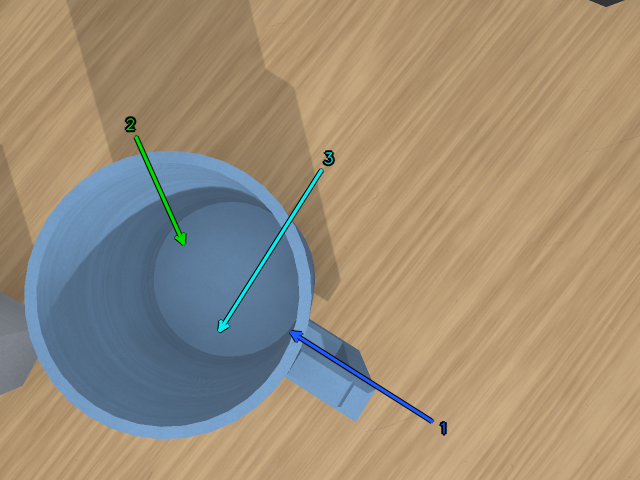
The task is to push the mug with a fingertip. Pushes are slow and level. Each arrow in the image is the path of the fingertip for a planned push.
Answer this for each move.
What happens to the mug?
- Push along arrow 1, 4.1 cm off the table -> It slides along with almost no turn.
